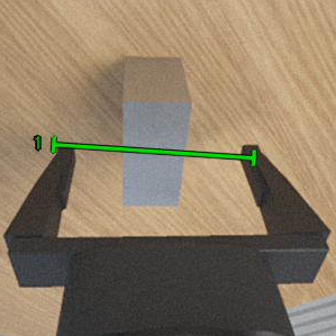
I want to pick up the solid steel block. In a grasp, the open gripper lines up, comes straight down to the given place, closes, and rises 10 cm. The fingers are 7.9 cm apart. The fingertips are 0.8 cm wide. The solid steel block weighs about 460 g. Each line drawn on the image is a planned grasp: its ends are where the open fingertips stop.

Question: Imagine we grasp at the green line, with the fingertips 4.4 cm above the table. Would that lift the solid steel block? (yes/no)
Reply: no
